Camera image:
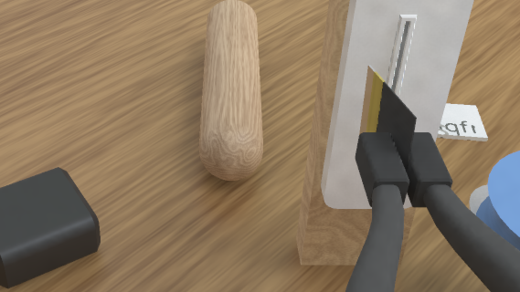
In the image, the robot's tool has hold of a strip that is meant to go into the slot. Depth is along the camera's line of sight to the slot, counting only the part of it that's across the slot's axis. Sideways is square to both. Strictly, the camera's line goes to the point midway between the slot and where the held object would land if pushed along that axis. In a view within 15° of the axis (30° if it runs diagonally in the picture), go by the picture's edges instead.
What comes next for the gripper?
Swing the strip's back end 11° to the left and 3° further from the camera, pivoting on its leading end. Move the strip 13.2 mm to the right and 2.6 mm nearer to the camera. Then guide it straight in.

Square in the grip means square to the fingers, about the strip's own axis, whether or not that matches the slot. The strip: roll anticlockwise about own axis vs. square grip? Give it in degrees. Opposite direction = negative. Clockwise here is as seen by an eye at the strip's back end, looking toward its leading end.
1
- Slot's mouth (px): [398, 65]
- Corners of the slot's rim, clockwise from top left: [406, 22], [410, 22], [392, 105], [388, 105]
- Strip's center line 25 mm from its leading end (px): [401, 159]
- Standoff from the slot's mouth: 9.7 mm
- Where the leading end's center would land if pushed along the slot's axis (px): [356, 89]
